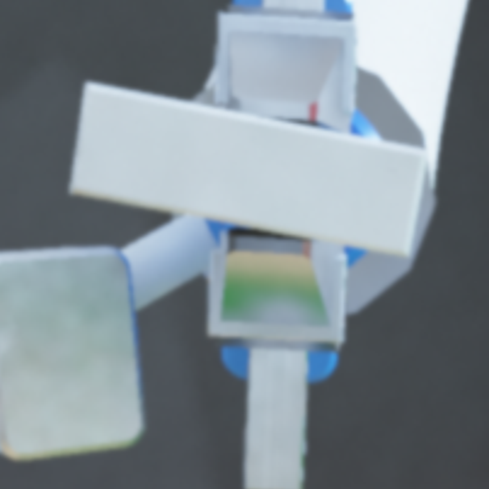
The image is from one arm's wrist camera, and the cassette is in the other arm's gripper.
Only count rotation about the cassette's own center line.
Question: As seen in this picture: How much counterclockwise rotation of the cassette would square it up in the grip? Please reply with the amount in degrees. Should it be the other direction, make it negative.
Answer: 7
